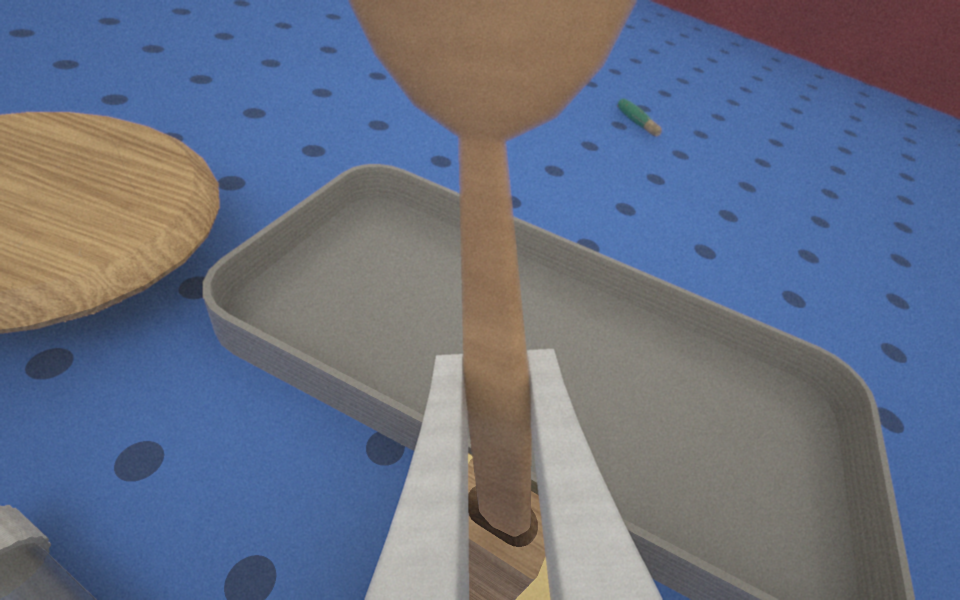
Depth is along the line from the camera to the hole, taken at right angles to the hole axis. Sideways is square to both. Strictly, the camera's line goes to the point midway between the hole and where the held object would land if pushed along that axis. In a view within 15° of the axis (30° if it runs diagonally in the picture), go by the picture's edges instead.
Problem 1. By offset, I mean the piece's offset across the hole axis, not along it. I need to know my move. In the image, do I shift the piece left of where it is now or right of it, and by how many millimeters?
Left of it, 1.6 mm
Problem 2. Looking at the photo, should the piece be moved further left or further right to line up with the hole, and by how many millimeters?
Further left, 1.6 mm
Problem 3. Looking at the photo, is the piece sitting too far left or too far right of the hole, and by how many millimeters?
Too far right, 1.6 mm
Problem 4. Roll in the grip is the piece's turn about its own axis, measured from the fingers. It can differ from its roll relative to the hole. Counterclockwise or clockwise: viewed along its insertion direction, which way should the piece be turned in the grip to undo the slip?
It should be turned counterclockwise in the grip.
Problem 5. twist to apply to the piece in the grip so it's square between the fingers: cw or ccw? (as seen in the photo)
ccw
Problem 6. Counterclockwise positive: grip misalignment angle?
-29°
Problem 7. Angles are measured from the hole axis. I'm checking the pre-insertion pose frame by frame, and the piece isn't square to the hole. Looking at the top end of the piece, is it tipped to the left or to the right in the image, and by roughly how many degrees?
To the left, about 16°
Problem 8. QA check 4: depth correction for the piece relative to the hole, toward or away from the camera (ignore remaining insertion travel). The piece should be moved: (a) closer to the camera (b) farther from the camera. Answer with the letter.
b
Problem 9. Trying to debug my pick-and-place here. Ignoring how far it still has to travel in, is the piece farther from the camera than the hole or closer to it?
Closer
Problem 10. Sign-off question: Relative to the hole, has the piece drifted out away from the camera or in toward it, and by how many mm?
In toward the camera, 1.9 mm
